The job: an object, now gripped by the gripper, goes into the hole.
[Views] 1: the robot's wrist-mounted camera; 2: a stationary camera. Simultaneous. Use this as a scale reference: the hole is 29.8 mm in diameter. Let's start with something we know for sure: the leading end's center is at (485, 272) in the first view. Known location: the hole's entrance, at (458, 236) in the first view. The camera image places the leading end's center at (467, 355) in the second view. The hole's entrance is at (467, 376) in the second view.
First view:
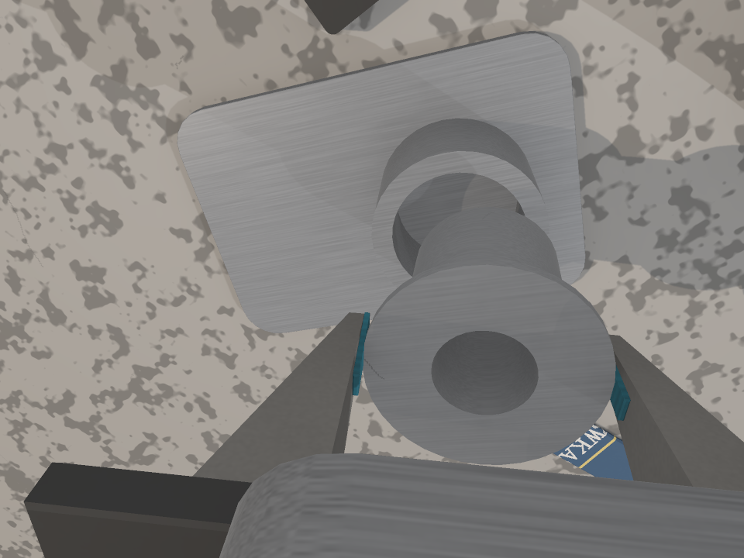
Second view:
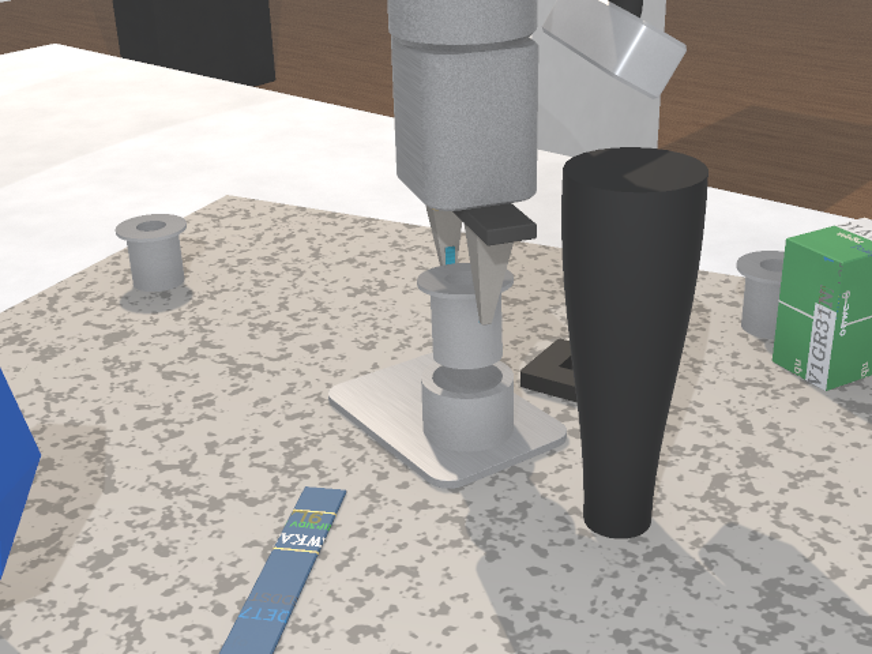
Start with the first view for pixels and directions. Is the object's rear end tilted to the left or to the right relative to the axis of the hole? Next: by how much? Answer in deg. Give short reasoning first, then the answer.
Leading end at (485, 272)
30 mm back along its center line: (484, 360)
If it were straight, that would be at (498, 363)
The difference has a component of 13.8 px to the left
At about 6.28 px/mm, that's 13.8 / 6.28 = 2.2 mm
Its rear end leans asin(2.2 / 30) = 4° that way, so its leading end points to the right
Answer: 4 degrees left
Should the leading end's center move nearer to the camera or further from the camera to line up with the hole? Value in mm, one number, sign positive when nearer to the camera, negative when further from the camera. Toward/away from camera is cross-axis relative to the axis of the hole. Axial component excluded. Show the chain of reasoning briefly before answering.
The first view: leading end at (485, 272), hole at (458, 236)
The second view: leading end at (467, 355), hole at (467, 376)
Let g be the gap along the axis, d the offset away from the first view's camera, and s the offset to the right in the first view
s ≈ 4.8 mm
In the first view it looks 7.8 mm out along the axis: 0.44 g + 0.9 d - 0.04 s = 7.8
In the second view it looks 8.7 mm out along the axis: 0.88 g - 0.25 d - 0.4 s = 8.7
Solving: g = 12.8 mm, d = 2.6 mm
Answer: +2.6
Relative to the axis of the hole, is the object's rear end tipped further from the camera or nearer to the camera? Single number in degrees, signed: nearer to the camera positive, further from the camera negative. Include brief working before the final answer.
If it were straight, the object would be seen about 30° from end-on
It's seen about 28° from end-on
Its rear end leans 30 - 28 = 2° nearer to the camera, so its leading end points further from the camera
Answer: +2
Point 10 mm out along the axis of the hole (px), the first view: (460, 257)
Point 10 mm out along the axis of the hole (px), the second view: (467, 355)
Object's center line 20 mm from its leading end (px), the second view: (466, 310)
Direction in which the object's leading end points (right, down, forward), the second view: [0.04, 0.93, 0.37]
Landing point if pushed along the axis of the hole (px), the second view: (468, 382)
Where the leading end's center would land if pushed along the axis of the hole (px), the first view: (481, 244)
